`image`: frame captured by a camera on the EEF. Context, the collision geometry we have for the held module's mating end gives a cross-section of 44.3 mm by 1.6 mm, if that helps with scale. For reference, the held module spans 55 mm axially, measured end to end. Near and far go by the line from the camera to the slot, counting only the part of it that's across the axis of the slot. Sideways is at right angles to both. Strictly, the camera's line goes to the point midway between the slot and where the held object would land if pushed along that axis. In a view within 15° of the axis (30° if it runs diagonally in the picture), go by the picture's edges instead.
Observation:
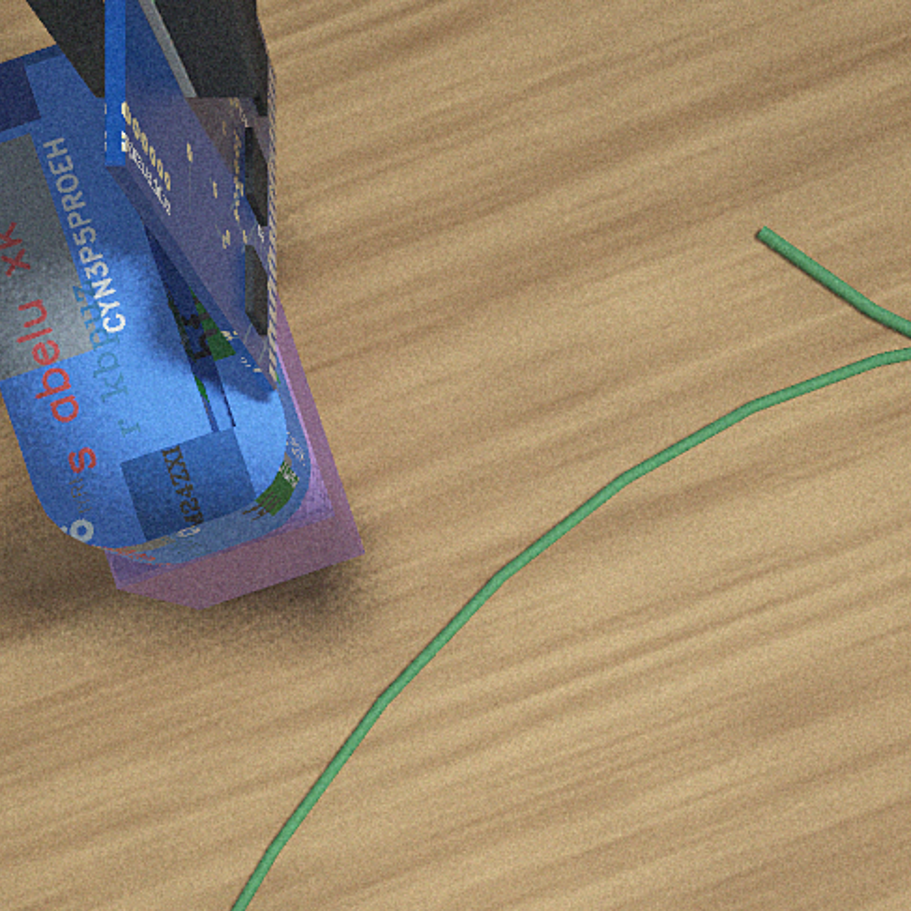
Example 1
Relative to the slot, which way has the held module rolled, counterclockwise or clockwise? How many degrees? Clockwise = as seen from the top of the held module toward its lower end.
clockwise, 19 deg
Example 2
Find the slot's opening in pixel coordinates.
(174, 282)
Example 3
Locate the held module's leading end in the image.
(270, 233)
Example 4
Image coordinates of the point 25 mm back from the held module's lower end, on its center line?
(220, 120)
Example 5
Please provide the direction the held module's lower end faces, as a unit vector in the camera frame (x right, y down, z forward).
[0.00, 0.00, 1.00]
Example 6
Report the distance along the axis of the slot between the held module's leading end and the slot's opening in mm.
8.6 mm
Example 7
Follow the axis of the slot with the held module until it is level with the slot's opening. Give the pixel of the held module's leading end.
(282, 262)
